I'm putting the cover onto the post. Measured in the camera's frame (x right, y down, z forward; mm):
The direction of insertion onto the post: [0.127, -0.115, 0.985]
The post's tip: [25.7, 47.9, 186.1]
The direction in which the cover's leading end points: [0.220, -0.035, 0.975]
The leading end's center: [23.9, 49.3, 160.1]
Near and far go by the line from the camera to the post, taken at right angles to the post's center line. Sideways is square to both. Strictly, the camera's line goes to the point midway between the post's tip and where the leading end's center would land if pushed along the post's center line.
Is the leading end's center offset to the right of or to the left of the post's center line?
right

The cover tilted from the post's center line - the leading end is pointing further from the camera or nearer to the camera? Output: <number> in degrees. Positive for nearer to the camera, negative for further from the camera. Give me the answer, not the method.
-5

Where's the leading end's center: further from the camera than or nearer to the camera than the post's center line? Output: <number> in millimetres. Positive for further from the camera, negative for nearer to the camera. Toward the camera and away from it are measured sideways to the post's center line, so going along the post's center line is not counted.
-1.5

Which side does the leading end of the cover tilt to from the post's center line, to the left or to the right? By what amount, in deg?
5° right
